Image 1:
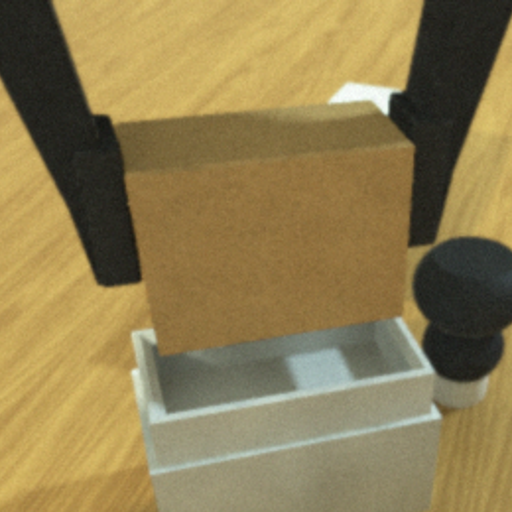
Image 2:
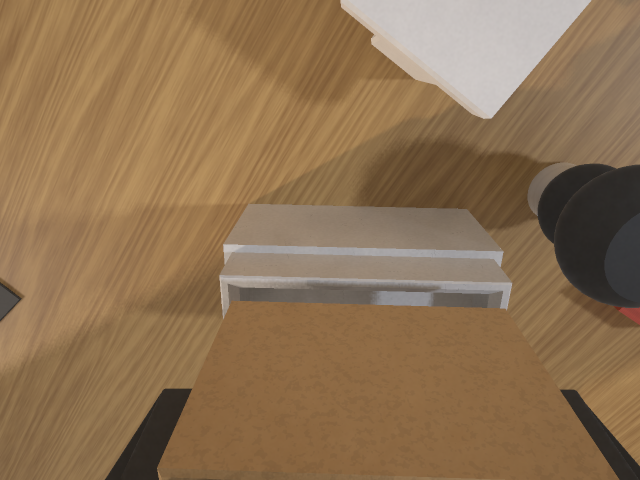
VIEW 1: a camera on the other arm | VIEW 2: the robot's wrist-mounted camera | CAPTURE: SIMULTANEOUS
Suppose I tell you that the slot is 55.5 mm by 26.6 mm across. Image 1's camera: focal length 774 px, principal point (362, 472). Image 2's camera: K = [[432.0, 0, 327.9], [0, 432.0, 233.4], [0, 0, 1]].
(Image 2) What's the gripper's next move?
Move the gripped block 4.5 mm away from the camera. Then guide it straight in.
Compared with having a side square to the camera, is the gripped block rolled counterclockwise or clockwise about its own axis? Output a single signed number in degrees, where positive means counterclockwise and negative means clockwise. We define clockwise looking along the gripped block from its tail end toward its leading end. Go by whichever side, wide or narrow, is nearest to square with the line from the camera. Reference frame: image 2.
-7
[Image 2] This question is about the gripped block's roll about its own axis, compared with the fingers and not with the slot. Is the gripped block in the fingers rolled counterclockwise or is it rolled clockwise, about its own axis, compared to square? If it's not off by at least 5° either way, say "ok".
ok
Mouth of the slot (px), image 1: (279, 350)
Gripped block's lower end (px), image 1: (273, 307)
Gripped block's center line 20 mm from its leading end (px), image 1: (267, 224)
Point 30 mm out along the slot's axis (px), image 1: (272, 228)
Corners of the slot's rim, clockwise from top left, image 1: (149, 337), (376, 302), (413, 364), (164, 408)
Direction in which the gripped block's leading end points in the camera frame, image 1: [-0.02, 0.71, 0.70]
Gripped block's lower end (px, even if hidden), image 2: (364, 353)
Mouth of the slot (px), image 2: (361, 346)
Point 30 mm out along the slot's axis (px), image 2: (370, 457)
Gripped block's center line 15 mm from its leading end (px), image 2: (369, 408)
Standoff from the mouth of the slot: 8.7 mm
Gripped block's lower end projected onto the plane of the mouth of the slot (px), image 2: (362, 329)
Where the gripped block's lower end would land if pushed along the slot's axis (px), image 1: (275, 339)
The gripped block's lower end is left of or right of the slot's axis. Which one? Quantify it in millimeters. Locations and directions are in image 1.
0.9 mm left
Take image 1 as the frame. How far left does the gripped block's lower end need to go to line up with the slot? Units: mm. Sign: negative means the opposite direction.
-0.9
